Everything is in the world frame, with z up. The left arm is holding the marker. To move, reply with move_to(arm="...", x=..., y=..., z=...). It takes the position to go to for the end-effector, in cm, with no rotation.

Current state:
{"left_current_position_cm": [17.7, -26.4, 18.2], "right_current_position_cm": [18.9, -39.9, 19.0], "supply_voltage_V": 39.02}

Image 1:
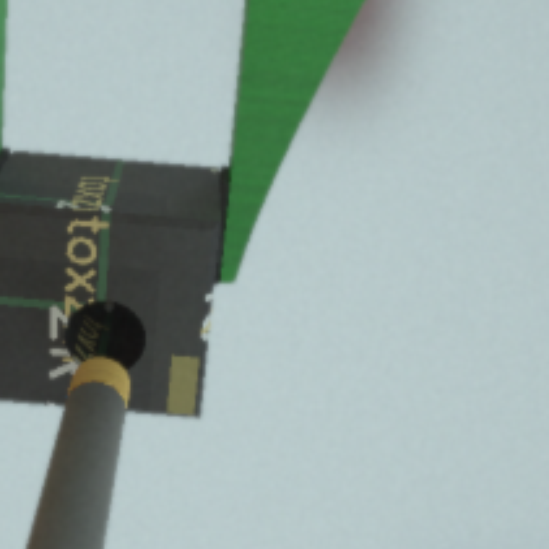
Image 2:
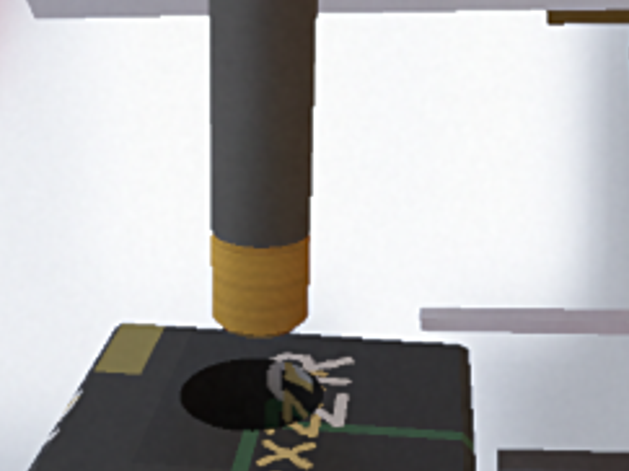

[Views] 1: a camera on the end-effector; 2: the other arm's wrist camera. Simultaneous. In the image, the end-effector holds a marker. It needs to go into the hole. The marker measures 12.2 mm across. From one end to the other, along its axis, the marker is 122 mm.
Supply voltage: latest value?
39.02 V
